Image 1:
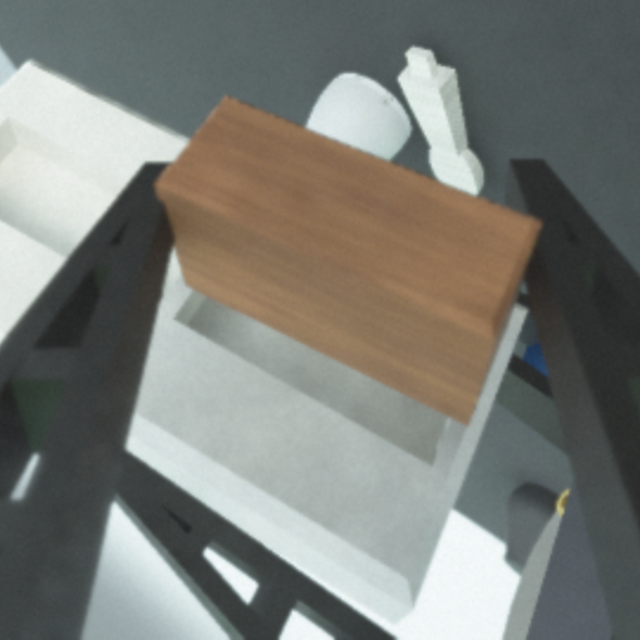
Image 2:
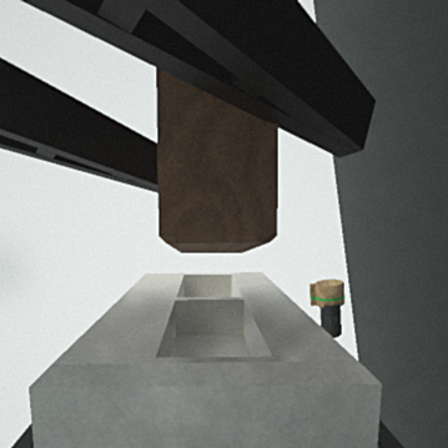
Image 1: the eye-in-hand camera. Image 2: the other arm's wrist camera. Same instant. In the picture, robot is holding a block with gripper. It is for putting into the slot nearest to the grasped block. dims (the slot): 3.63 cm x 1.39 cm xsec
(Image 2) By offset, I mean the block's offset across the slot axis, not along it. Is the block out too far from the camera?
No

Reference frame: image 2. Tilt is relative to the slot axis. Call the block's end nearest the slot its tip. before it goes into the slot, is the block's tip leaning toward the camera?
yes

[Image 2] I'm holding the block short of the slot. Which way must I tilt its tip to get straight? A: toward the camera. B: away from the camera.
B

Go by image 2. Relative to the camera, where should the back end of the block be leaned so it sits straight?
Toward the camera
